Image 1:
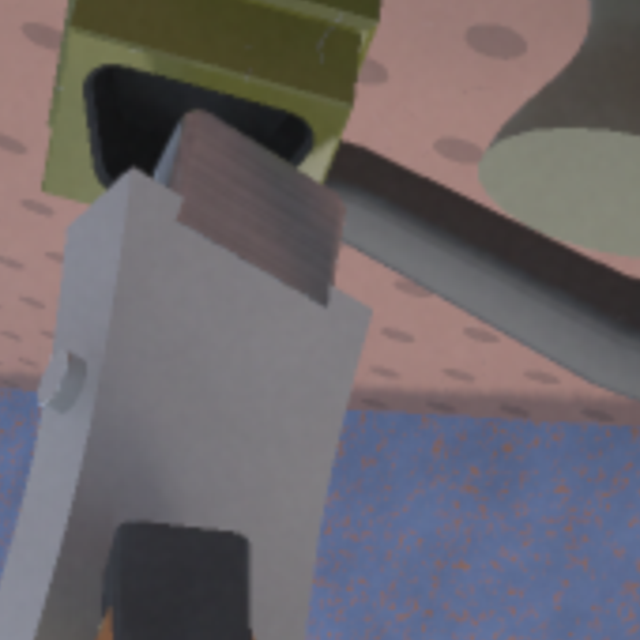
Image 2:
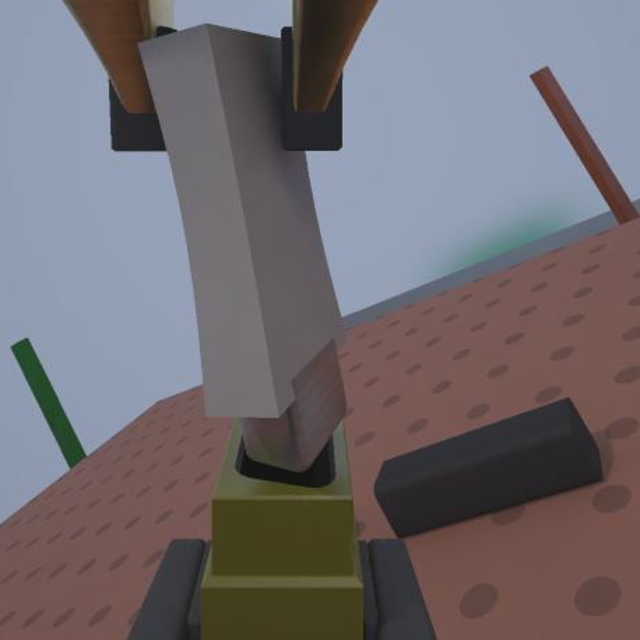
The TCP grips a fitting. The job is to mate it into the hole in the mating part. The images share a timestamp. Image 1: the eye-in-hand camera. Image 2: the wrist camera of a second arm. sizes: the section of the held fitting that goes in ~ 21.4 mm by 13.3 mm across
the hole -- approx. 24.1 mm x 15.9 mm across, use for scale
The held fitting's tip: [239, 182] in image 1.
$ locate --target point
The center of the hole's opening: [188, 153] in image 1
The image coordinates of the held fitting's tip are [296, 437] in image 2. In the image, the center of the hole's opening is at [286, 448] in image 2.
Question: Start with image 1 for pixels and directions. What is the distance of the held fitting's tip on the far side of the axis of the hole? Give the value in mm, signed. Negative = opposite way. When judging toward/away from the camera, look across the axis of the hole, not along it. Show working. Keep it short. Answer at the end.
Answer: Image 1: tip at [239, 182], hole at [188, 153]
Image 2: tip at [296, 437], hole at [286, 448]
Let g be the gap along the axis, d the offset away from image 1's camera, and s the offset to the right in image 1
s ≈ 6.1 mm
In image 1 it looks 1.9 mm out along the axis: 0.64 g + 0.77 d - 0.02 s = 1.9
In image 2 it looks 1.6 mm out along the axis: 0.89 g - 0.03 d - 0.45 s = 1.6
Solving: g = 4.8 mm, d = -1.4 mm
Final answer: -1.4
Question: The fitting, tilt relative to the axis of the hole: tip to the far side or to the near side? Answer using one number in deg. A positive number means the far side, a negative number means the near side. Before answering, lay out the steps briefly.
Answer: If it were straight, the fitting would be seen about 41° from end-on
It's seen about 51° from end-on
Its back end leans 51 - 41 = 10° to the far side, so its tip points to the near side
Final answer: -10
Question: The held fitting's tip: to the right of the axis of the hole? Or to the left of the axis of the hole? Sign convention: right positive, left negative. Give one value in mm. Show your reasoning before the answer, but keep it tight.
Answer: Tip at [239, 182], hole at [188, 153]
Gap along the axis ≈ 4.8 mm
Pushed straight in, it lands at [244, 153]
Its miss has a component of 54.5 px right
Scale that way ≈ 8.97 px/mm
Offset = 54.5 / 8.97 = 6.1 mm
Final answer: 6.1
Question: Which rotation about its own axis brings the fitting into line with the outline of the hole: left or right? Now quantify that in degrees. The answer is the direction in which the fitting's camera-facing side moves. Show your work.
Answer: Across its tip, its midline runs from [164, 136] to [309, 225]
Matched to the hole, that would run from [150, 158] to [326, 206]
So it's rolled about 23° right
Final answer: left, 23 degrees
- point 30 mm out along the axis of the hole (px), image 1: [149, 351]
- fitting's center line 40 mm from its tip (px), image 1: [175, 507]
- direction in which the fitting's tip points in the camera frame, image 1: [0.18, -0.92, 0.35]
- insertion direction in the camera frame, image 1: [0.14, -0.84, 0.52]
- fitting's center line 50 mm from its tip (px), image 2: [245, 160]
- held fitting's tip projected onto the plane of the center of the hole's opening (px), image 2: [296, 465]
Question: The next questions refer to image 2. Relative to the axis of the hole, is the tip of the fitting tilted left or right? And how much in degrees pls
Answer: right, 11 degrees
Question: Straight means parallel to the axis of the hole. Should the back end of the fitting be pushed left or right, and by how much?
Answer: Right, 11°
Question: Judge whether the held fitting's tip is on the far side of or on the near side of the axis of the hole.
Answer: near side
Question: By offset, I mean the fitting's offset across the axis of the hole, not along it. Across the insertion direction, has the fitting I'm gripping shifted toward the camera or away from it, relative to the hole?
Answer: It has shifted toward the camera.
